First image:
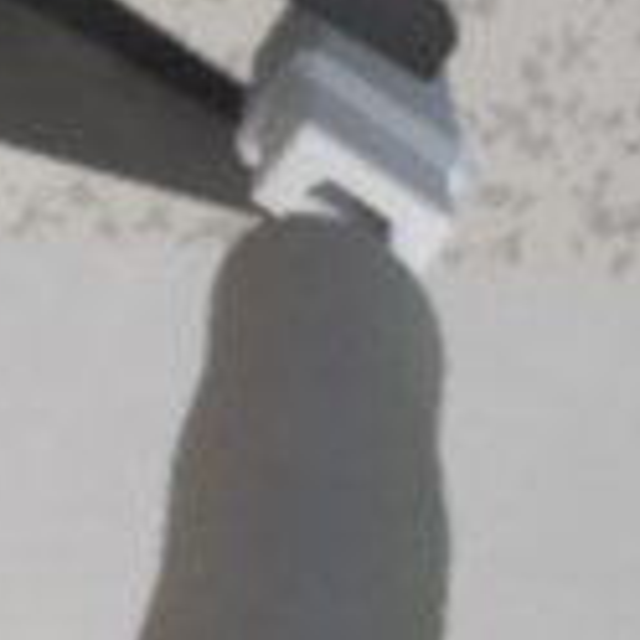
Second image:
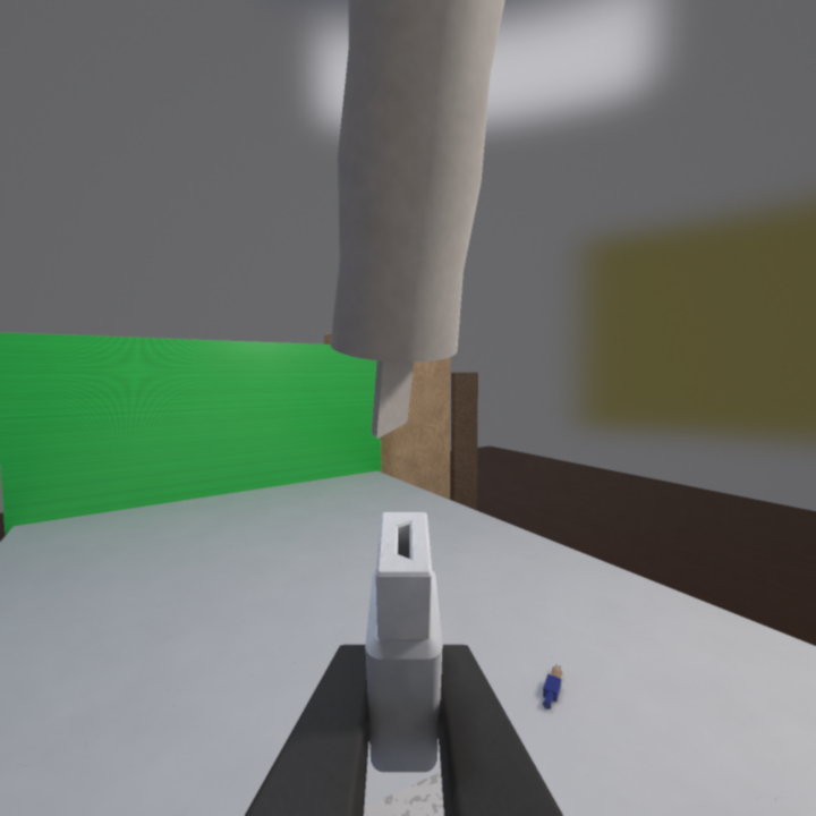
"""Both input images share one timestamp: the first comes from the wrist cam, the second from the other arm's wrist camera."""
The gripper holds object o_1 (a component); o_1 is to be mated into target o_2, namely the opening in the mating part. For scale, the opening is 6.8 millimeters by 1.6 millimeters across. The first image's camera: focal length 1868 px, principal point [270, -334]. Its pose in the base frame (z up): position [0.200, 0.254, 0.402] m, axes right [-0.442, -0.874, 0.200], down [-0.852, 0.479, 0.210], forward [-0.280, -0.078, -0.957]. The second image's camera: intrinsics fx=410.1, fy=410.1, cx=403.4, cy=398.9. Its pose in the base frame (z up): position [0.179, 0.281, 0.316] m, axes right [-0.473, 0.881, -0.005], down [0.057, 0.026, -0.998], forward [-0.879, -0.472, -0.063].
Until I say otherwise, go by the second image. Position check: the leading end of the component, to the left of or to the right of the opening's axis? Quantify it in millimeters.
left, 1.7 mm
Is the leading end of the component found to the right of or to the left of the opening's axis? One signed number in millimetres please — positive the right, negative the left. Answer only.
-1.7
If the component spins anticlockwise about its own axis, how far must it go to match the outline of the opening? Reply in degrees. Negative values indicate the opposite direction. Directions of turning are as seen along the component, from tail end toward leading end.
31
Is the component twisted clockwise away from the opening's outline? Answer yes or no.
Yes
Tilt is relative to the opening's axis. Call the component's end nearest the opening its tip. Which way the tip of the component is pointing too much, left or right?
It points too much to the left.
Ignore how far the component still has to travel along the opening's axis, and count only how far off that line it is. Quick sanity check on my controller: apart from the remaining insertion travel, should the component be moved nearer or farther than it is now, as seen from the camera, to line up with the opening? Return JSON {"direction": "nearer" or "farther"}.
{"direction": "farther"}
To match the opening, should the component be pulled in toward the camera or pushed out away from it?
Pushed out
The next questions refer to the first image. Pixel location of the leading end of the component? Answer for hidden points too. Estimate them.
[334, 260]
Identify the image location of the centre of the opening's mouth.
[354, 209]
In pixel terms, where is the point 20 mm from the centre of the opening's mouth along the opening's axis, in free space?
[356, 337]
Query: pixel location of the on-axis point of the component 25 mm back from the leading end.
[308, 529]
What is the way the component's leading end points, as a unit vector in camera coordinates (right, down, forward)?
[0.08, -0.15, 0.99]
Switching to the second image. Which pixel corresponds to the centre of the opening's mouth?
[403, 538]
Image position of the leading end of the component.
[388, 429]
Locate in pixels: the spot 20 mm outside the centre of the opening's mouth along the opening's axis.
[403, 388]
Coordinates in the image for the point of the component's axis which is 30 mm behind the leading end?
[418, 96]
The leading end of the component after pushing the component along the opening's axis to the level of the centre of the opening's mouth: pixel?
[390, 553]
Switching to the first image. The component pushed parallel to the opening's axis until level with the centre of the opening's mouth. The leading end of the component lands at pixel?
[335, 165]
